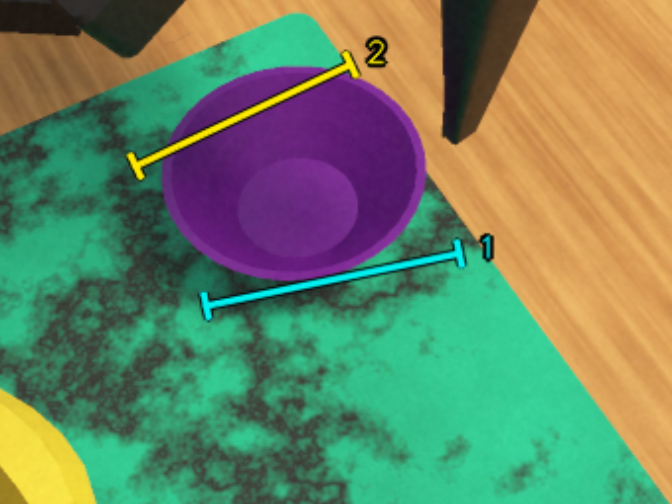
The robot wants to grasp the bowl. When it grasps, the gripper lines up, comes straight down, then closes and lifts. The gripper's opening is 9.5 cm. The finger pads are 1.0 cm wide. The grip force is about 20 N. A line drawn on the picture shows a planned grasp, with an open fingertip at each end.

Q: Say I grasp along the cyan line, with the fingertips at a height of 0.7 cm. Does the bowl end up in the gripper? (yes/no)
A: no
